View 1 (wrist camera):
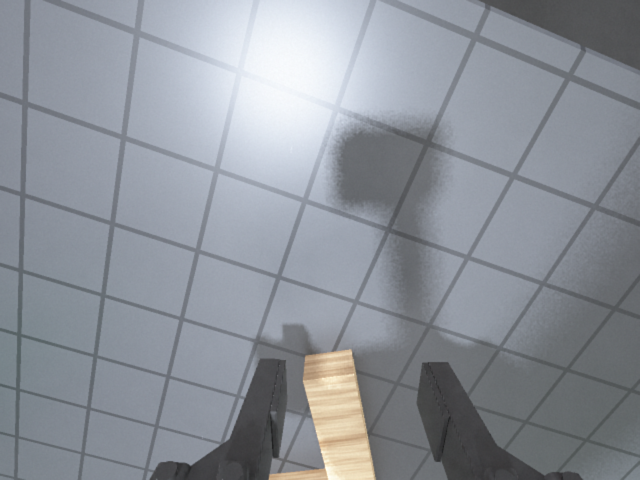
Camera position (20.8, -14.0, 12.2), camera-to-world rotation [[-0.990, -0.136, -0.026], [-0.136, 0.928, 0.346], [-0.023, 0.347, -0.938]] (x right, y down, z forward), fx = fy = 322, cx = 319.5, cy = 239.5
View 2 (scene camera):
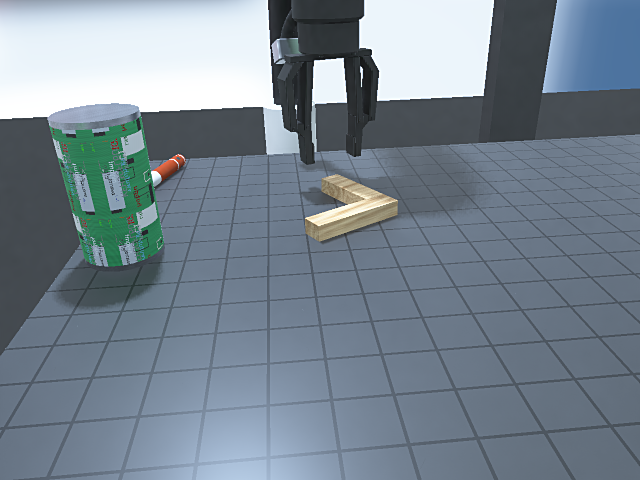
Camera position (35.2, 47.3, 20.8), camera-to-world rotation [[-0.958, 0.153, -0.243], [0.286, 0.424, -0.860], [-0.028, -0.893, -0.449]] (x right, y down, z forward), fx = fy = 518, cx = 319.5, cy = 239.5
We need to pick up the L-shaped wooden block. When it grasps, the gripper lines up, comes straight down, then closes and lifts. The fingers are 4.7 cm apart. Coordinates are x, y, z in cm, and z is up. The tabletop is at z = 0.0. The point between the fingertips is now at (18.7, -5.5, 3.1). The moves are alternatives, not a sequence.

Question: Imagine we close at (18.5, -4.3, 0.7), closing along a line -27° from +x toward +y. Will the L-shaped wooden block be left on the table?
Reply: Yes.

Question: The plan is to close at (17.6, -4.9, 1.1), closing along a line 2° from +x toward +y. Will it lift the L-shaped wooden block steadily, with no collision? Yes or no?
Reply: No

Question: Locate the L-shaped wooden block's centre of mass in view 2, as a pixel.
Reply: (351, 205)

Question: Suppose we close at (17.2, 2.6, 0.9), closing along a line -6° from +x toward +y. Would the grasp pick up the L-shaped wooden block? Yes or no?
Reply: Yes

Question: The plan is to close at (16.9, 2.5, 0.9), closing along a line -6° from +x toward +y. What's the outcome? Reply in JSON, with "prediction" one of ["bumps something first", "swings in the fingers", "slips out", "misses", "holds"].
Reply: {"prediction": "holds"}

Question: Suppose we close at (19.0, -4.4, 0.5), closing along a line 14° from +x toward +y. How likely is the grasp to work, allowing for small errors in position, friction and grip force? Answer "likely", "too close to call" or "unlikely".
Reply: likely

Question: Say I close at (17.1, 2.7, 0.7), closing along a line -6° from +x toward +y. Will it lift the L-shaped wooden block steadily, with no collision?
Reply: Yes

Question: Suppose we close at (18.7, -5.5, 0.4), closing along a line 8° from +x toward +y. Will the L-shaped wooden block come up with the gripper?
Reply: No.

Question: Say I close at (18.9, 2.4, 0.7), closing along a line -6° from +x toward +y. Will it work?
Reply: No
